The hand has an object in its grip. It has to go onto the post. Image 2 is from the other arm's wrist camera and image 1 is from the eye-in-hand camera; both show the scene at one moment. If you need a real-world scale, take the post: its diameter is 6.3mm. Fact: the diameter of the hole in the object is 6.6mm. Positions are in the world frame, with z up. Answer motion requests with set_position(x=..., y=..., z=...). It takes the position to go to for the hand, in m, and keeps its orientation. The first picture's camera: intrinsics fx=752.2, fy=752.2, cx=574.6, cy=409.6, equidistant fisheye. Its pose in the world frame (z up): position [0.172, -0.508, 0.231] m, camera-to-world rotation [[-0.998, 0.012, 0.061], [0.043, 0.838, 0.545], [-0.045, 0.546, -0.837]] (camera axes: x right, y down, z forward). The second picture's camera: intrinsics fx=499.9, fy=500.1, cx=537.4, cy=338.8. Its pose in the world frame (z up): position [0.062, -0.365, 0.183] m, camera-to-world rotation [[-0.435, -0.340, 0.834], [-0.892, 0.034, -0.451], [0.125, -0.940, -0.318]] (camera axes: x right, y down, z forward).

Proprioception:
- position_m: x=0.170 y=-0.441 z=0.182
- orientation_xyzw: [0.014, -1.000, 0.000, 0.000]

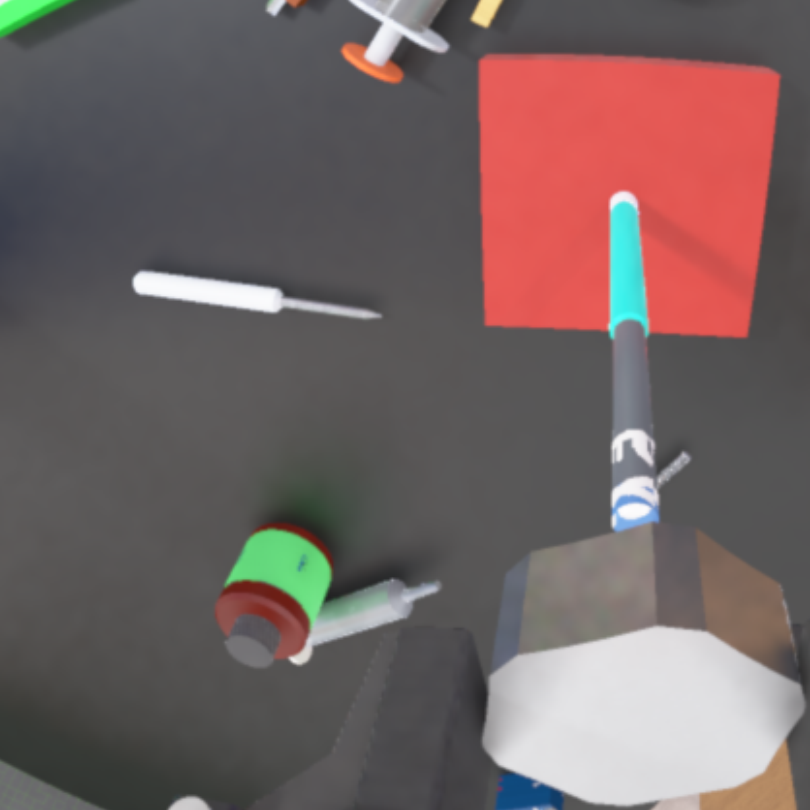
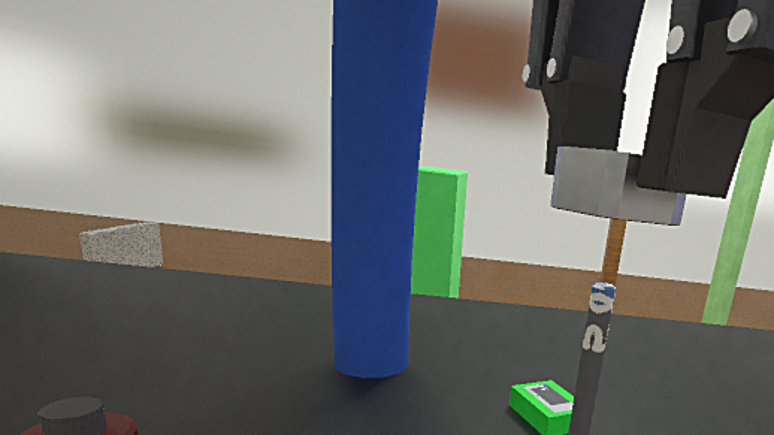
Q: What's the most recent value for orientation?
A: [0.014, -1.000, 0.000, 0.000]
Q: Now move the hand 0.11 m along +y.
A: set_position(x=0.170, y=-0.331, z=0.182)
